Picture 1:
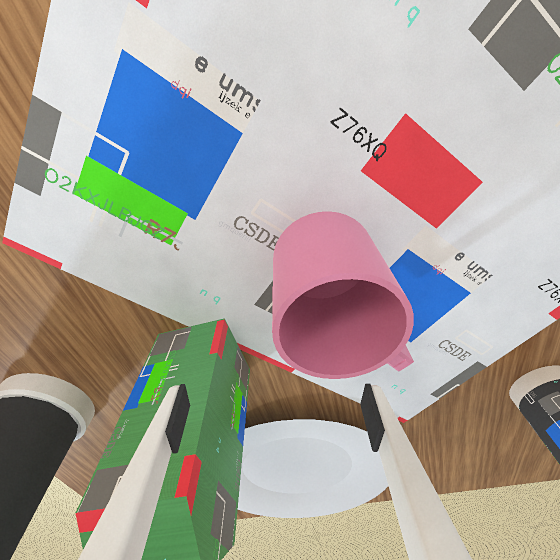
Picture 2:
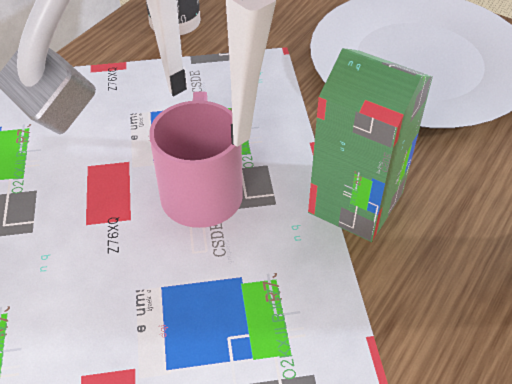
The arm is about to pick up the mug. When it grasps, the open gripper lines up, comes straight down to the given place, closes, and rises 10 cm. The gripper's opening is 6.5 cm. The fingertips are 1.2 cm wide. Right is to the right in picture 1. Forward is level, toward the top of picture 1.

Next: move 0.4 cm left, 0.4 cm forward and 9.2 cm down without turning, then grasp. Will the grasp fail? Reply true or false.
false

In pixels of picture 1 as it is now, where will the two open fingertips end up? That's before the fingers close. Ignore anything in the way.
(216, 262) and (321, 262)
